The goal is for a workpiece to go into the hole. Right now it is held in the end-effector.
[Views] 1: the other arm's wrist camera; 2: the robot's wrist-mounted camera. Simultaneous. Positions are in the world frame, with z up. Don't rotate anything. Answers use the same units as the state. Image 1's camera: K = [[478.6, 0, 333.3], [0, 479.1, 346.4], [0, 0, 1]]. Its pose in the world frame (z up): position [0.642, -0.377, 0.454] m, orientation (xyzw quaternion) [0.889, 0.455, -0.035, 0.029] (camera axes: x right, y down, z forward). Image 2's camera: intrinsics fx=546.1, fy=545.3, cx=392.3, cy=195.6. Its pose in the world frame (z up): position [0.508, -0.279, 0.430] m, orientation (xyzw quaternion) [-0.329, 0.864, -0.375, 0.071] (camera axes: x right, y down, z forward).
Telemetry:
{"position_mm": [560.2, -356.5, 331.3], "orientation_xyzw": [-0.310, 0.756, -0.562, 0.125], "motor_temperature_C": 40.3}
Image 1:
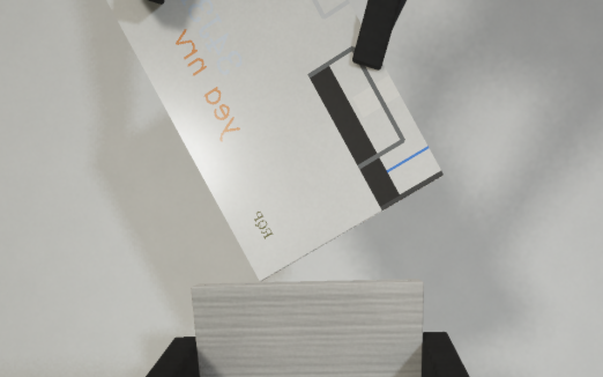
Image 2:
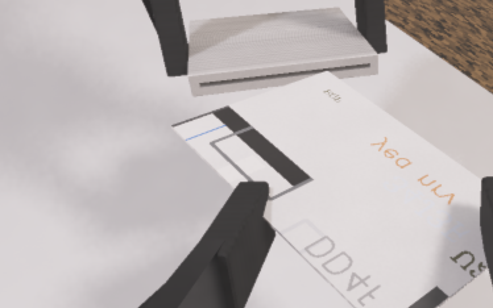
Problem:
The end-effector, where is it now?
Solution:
[560.2, -356.5, 331.3]
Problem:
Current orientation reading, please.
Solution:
[-0.310, 0.756, -0.562, 0.125]
